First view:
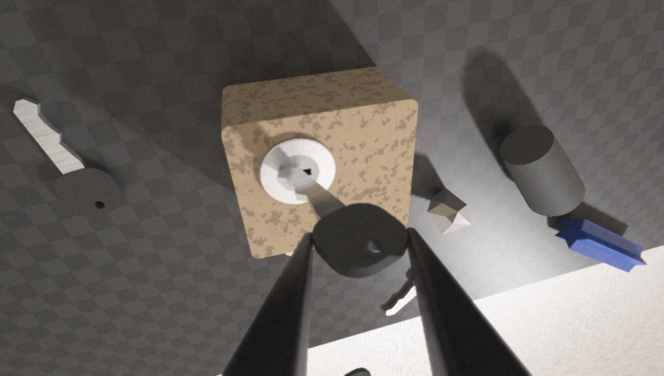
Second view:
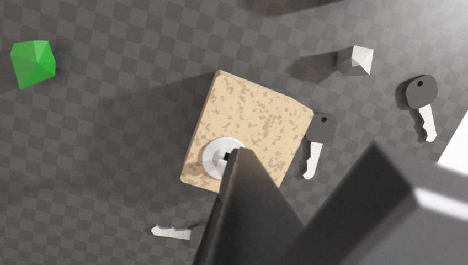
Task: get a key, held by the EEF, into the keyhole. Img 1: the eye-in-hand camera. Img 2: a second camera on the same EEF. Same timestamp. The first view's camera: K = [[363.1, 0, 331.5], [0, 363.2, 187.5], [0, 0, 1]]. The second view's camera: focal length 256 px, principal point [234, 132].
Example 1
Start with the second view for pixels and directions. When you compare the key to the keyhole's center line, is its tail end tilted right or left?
right

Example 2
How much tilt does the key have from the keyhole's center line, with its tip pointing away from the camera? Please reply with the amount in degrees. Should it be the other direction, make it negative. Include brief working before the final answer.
Tip at [218, 166]
30 mm back along its center line: [227, 172]
If it were straight, that would be at [220, 194]
The difference has a component of 19.8 px toward the camera
At about 1.99 px/mm, that's 19.8 / 1.99 = 9.9 mm
Its tail end leans asin(9.9 / 30) = 19° that way, so its tip points away from the camera
=> 19

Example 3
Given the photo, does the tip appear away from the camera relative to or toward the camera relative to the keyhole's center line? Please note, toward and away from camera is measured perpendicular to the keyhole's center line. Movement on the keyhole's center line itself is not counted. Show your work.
The second view: tip at [218, 166], keyhole at [225, 159]
The first view: tip at [284, 171], keyhole at [298, 173]
Let g be the gap along the axis, d the offset away from the second view's camera, and s the offset to the right in the second view
s ≈ -3.9 mm
In the second view it looks 3.3 mm out along the axis: 0.4 g + 0.91 d + 0.03 s = 3.3
In the first view it looks -2.0 mm out along the axis: 0.54 g + 0.24 d + 0.81 s = -2.0
Solving: g = 0.6 mm, d = 3.5 mm
=> away
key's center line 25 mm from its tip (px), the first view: [325, 207]
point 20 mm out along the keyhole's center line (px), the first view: [309, 208]
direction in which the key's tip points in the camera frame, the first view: [-0.57, -0.44, 0.69]
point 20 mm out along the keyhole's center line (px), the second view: [227, 176]
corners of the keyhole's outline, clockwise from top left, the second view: [225, 151], [230, 153], [224, 167], [220, 165]
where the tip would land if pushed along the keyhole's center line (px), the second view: [218, 165]
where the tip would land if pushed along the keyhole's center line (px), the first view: [283, 170]
